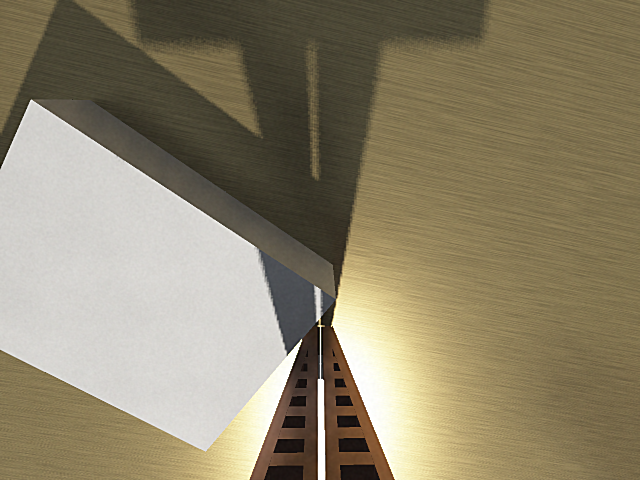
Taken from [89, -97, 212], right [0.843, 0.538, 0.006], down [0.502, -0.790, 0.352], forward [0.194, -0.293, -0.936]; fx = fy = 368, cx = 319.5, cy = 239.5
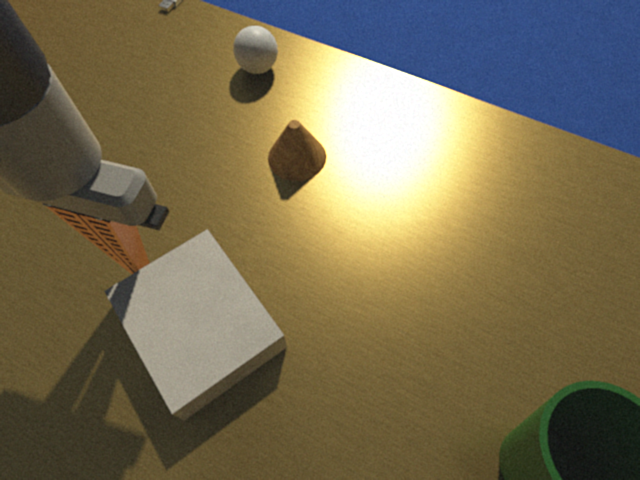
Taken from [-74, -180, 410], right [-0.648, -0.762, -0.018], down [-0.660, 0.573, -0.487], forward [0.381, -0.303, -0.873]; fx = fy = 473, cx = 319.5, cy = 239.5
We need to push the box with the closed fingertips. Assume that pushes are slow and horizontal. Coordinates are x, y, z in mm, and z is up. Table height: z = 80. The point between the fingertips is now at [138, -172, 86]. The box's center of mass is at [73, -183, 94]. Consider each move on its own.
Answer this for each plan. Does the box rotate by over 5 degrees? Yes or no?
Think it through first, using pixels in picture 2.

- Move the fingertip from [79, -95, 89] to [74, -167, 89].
Center of mass: [196, 319]
Path: [82, 397] to [178, 334]
The line of the push goes through the center of mass.
That leaves almost no lever to turn it.
Answer: No

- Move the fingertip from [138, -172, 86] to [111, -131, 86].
Center of mass: [196, 319]
Path: [140, 268] to [108, 329]
Looking along the push, its line passes 60 mm right of the center of mass.
Pushing on the right turns it counterclockwise.
Answer: Yes

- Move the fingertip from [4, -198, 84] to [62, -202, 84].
Center of mass: [196, 319]
Path: [275, 383] to [230, 317]
Looking along the push, its line passes 20 mm right of the center of mass.
Pushing on the right turns it counterclockwise.
Answer: Yes

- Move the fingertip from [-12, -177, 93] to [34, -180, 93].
Center of mass: [196, 319]
Path: [262, 421] to [225, 362]
Looking along the push, its line passes 1 mm right of the center of mass.
That leaves almost no lever to turn it.
Answer: No

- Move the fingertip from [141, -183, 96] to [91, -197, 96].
Center of mass: [196, 319]
Path: [146, 252] to [198, 286]
Looking along the push, its line passes 19 mm left of the center of mass.
Pushing on the left turns it clockwise.
Answer: Yes

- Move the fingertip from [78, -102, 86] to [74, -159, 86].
Center of mass: [196, 319]
Path: [94, 392] to [170, 342]
Looking along the push, its line passes 1 mm right of the center of mass.
That leaves almost no lever to turn it.
Answer: No
